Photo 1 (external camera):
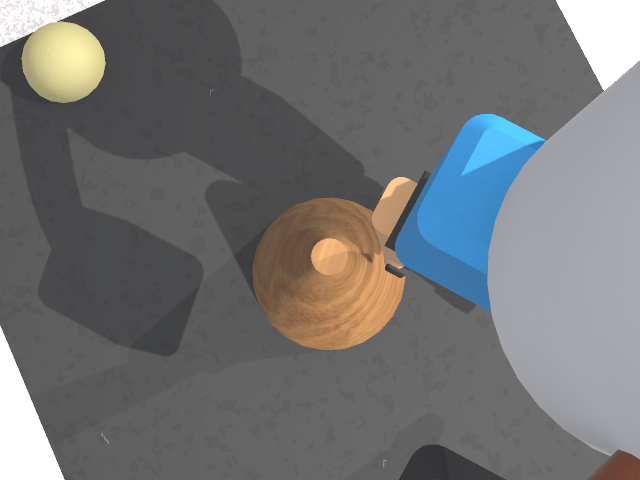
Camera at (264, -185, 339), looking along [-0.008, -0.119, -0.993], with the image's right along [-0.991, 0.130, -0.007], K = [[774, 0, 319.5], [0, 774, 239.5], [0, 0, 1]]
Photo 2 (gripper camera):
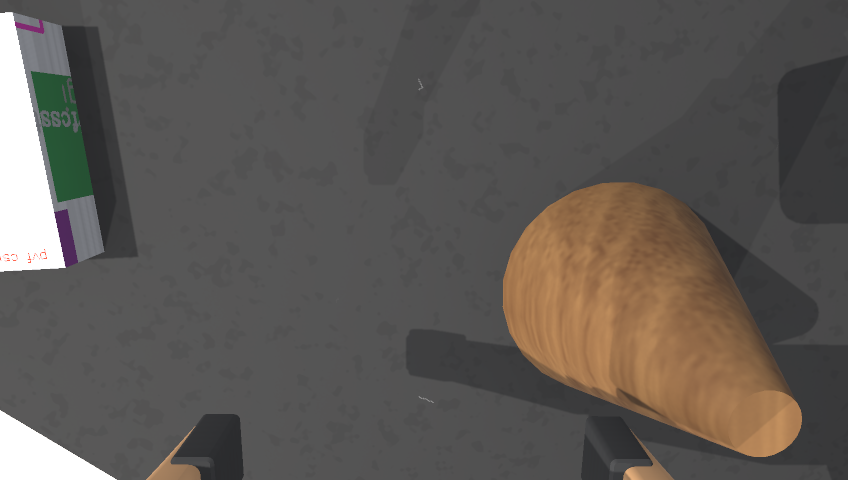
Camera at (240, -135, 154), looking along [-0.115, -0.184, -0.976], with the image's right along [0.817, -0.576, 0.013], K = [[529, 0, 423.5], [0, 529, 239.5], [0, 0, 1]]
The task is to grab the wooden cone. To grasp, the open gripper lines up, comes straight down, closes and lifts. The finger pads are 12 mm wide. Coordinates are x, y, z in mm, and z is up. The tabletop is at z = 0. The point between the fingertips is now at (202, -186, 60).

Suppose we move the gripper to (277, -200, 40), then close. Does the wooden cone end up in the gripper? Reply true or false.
false

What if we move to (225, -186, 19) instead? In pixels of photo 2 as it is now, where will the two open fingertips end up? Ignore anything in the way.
(356, 312) and (607, 314)

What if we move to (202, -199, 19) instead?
(319, 393) and (562, 394)

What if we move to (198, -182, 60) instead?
(213, 440) and (554, 442)

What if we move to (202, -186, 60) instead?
(244, 447) and (583, 449)
